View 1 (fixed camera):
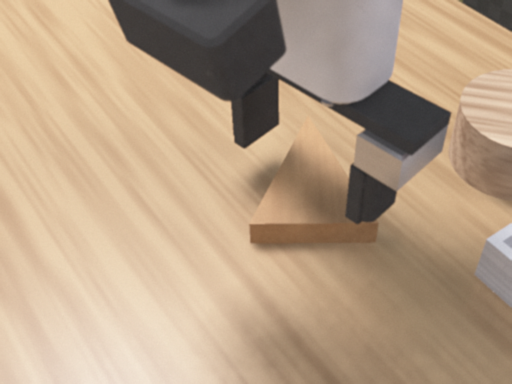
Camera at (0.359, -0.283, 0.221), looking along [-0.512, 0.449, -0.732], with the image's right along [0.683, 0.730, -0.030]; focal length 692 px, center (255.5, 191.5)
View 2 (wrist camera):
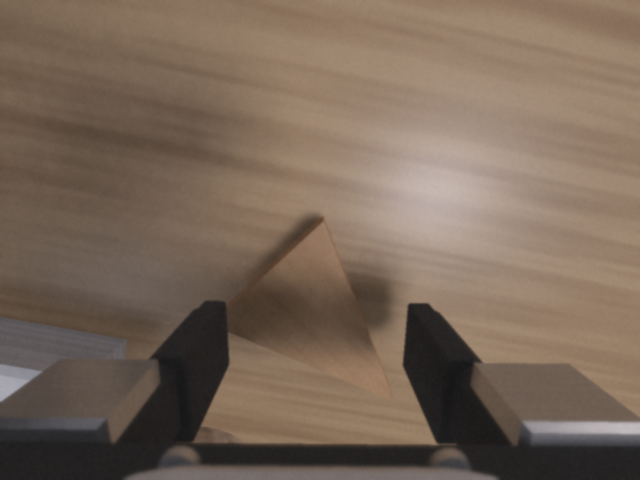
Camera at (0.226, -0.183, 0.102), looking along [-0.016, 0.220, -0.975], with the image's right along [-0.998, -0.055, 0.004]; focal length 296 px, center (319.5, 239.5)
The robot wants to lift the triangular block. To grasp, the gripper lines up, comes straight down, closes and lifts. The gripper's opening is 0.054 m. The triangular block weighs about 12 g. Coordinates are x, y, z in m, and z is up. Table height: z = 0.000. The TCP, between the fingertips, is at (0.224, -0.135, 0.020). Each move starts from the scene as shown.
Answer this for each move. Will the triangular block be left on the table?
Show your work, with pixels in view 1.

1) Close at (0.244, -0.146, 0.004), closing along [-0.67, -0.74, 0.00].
Open fingertips: (259, 235) and (393, 230)
Their height above the table: 0.004 m
Way in: a finger hits the triangular block at (258, 224).
Answer: Yes

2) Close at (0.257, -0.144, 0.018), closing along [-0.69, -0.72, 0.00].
Open fingertips: (284, 228) and (427, 226)
Their height above the table: 0.018 m
Way in: clear.
Between the pads: nothing. They close 0.005 m short of it.
Answer: Yes

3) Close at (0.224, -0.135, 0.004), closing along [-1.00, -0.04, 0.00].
Open fingertips: (263, 163) and (358, 227)
Their height above the table: 0.004 m
Way in: a finger hits the triangular block at (368, 208).
Answer: Yes
